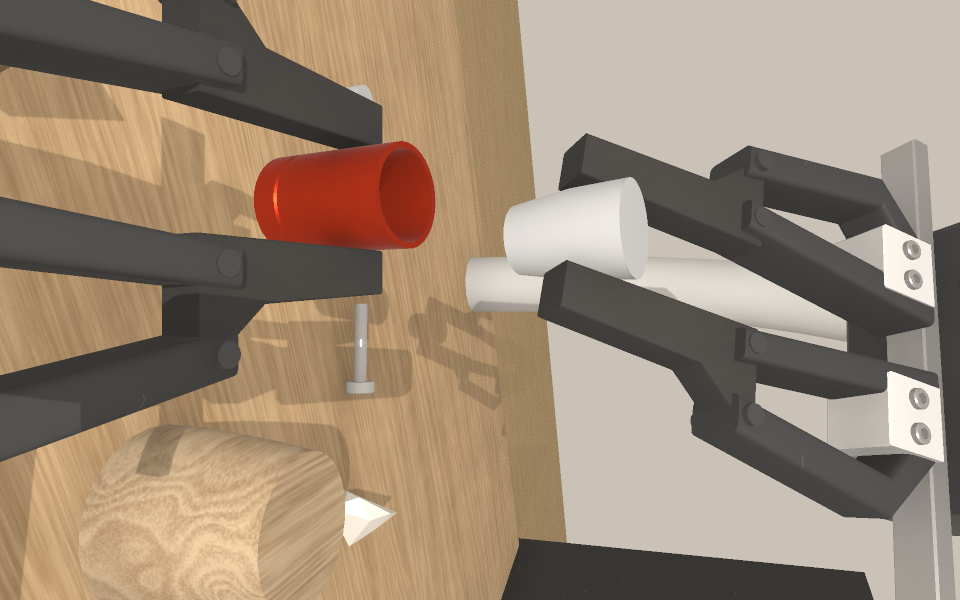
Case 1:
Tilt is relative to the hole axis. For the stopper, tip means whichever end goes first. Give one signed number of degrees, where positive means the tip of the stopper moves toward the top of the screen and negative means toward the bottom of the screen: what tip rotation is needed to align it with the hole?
3.0

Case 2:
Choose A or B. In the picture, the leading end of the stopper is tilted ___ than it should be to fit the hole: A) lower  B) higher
A

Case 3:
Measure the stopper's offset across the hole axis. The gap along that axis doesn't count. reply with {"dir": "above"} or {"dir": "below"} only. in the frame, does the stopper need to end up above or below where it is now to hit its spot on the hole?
{"dir": "above"}

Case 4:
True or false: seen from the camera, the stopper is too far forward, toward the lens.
False

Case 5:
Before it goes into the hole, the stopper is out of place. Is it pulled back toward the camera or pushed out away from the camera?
Pushed out
